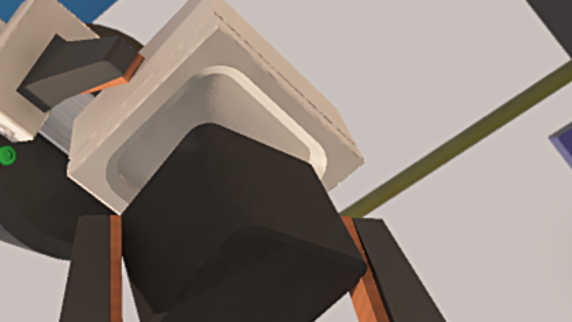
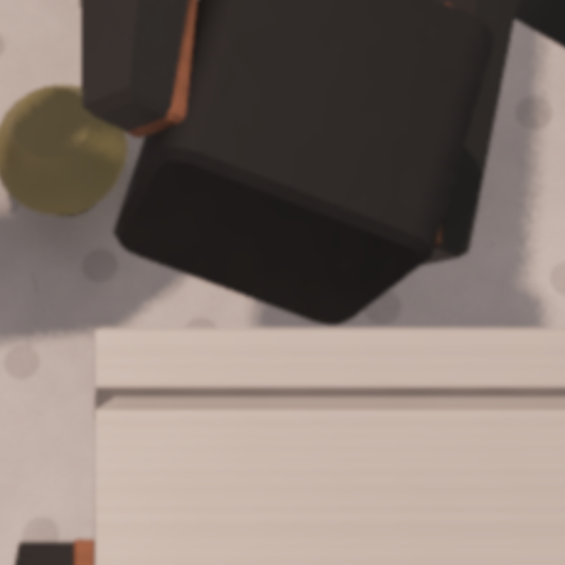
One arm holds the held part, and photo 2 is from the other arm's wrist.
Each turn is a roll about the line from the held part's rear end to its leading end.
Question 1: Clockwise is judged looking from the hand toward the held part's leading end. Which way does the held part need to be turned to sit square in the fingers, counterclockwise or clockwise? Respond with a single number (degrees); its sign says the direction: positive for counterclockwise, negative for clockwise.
32.0

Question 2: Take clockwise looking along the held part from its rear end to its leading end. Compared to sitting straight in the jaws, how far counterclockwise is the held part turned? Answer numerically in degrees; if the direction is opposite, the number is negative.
-32.0

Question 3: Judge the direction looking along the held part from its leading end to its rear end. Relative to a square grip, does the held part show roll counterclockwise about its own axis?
yes

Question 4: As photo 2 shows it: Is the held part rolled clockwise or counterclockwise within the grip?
counterclockwise
